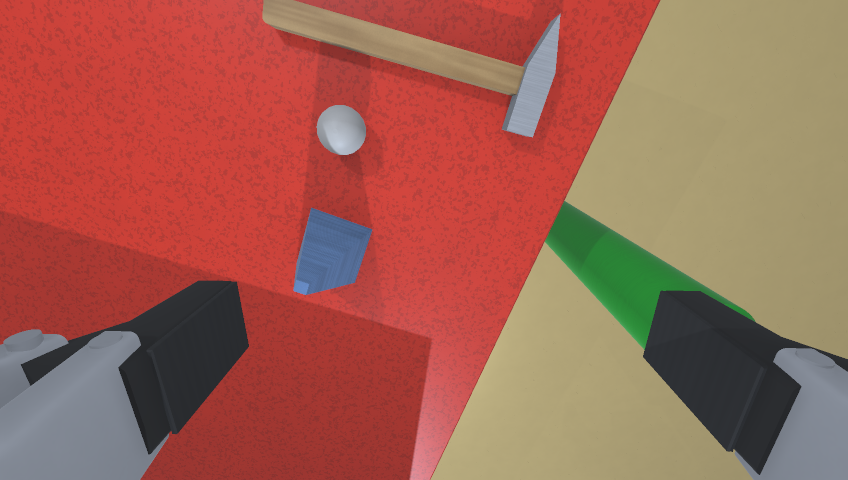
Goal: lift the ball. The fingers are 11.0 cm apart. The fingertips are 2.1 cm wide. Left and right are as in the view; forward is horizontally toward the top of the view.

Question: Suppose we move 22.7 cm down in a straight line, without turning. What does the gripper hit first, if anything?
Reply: The table
